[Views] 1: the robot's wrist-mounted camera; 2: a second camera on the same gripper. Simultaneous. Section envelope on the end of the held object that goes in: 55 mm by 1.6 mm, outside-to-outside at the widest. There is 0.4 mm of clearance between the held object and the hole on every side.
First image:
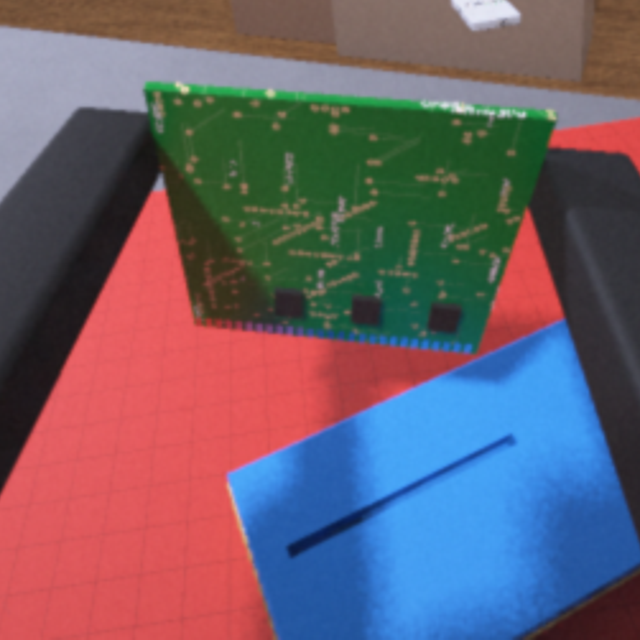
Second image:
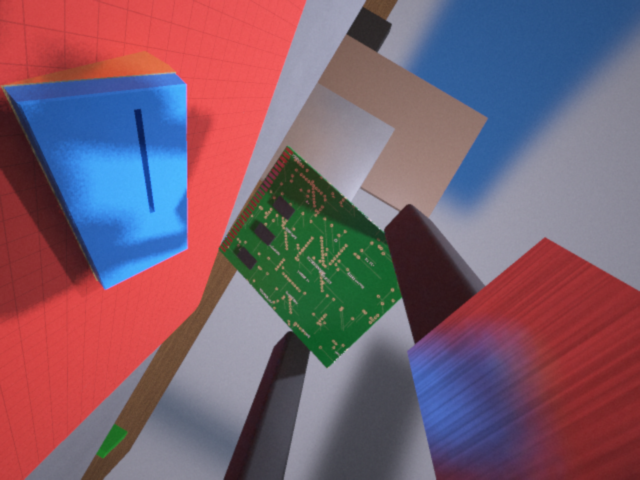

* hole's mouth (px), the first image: (406, 492)
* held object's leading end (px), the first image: (333, 336)
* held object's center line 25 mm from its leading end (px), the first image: (336, 270)
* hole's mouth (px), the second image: (146, 169)
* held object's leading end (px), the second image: (250, 200)
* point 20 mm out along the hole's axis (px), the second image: (174, 200)
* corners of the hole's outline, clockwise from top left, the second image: (133, 109), (141, 108), (154, 211), (149, 213)
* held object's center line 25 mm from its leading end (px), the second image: (291, 241)
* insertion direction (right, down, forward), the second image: [-0.70, -0.68, 0.21]
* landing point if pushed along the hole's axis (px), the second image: (191, 140)
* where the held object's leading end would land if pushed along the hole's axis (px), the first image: (329, 417)
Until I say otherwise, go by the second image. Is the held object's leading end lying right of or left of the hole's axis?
right
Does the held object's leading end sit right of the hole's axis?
yes
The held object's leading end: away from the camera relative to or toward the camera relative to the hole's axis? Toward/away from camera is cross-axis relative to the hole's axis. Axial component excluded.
away
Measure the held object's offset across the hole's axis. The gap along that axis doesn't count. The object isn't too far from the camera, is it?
Yes, it is.
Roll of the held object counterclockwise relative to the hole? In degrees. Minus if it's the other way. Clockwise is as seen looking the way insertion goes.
-28.9
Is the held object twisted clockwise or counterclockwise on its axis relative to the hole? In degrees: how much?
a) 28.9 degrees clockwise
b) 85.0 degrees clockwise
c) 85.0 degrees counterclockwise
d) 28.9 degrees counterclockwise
a
